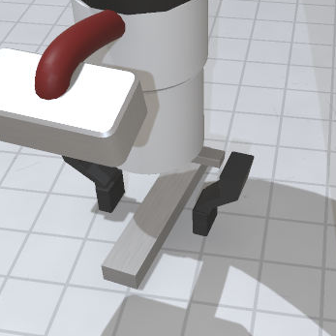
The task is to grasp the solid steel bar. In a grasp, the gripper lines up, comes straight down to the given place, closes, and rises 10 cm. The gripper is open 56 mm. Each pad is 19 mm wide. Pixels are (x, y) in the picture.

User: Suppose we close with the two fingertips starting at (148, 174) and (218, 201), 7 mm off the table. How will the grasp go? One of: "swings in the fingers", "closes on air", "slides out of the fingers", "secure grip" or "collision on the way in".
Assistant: secure grip
